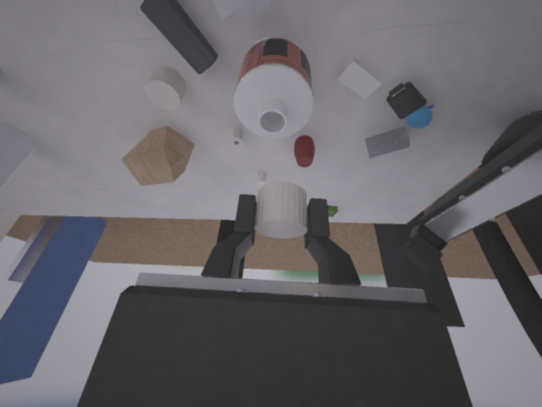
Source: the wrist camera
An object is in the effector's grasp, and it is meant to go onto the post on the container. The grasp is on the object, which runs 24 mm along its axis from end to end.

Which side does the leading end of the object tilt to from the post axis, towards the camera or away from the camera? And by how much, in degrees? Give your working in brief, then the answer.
If it were straight, the object would be seen about 58° from end-on
It's seen about 60° from end-on
Its tail end leans 60 - 58 = 2° away from the camera, so its leading end points towards the camera
Final answer: 2 deg towards
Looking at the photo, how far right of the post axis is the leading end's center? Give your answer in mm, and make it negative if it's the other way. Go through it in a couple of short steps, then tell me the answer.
Leading end at (281,195), post at (272,122)
Gap along the axis ≈ 67.2 mm
Pushed straight on, it lands at (284,123)
Its miss has a component of 11.8 px right
Scale that way ≈ 1.25 px/mm
Offset = 11.8 / 1.25 = 9.4 mm
Final answer: +9.4
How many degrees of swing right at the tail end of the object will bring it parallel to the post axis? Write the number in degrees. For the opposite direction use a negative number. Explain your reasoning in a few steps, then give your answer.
Leading end at (281,195)
20 mm back along its center line: (280,224)
If it were straight, that would be at (281,224)
The difference has a component of 0.1 px left
At about 1.7 px/mm, that's 0.1 / 1.7 = 0.1 mm
Its tail end leans asin(0.1 / 20) = 0° that way
Final answer: 0
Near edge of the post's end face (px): (272,109)
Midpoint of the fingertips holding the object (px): (281,206)
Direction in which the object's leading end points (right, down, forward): [0.06, -0.88, 0.47]
